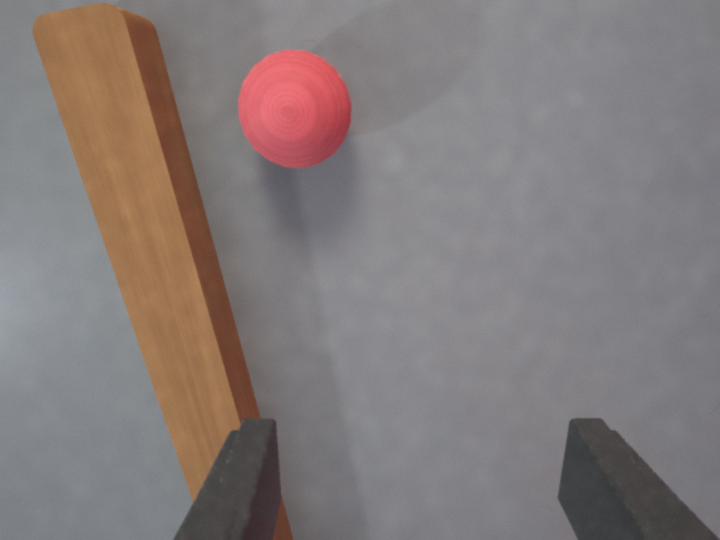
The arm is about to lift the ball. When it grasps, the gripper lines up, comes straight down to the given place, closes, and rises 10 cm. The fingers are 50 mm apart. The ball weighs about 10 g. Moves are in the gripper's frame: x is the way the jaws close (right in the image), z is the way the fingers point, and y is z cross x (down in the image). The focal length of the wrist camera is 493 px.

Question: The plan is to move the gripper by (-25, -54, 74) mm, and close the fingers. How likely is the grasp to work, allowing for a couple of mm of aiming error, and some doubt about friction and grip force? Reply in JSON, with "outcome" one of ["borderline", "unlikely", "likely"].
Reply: {"outcome": "borderline"}
